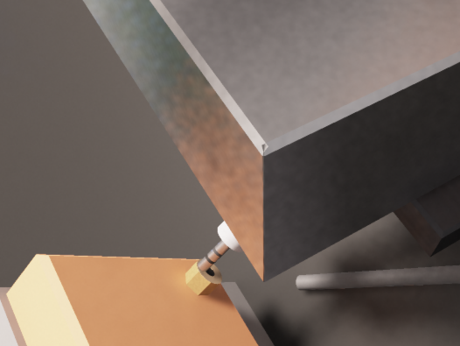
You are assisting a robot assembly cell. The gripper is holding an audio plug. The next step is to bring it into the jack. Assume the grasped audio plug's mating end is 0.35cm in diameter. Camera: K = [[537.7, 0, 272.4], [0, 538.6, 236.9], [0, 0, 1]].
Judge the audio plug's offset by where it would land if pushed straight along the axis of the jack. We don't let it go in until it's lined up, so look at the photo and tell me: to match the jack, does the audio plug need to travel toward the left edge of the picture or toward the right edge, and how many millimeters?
Toward the right edge, 3 mm
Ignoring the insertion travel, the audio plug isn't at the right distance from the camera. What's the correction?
Move it farther from the camera.
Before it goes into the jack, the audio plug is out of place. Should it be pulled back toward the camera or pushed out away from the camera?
Pushed out
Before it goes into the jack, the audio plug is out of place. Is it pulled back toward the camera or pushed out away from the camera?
Pulled back
